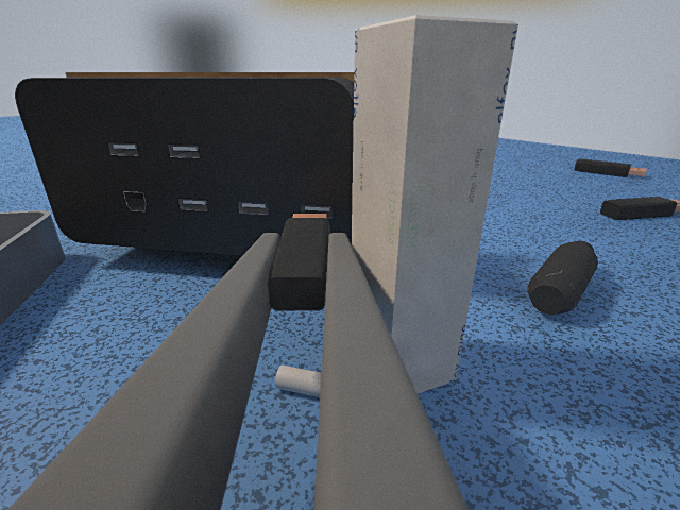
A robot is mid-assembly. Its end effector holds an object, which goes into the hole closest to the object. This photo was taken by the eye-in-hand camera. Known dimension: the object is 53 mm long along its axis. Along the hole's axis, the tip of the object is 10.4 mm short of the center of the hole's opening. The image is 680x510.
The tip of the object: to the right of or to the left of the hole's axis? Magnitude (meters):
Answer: 0.0000 m
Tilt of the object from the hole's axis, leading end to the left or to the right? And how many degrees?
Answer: Left, 10 deg
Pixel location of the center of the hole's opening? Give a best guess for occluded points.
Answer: (316, 211)
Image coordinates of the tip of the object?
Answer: (310, 219)
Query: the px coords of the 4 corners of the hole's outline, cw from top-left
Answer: (300, 205), (332, 206), (332, 218), (301, 216)
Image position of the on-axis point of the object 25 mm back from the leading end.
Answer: (305, 247)
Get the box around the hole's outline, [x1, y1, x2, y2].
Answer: [300, 205, 332, 218]
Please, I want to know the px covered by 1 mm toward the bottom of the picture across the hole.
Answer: 2.5
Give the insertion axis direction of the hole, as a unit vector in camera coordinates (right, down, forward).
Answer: [0.17, -0.43, 0.89]
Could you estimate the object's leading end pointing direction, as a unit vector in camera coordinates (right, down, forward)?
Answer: [0.00, -0.44, 0.90]
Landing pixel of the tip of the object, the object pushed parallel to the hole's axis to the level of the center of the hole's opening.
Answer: (316, 210)
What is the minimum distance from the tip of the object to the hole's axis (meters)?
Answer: 0.0007 m
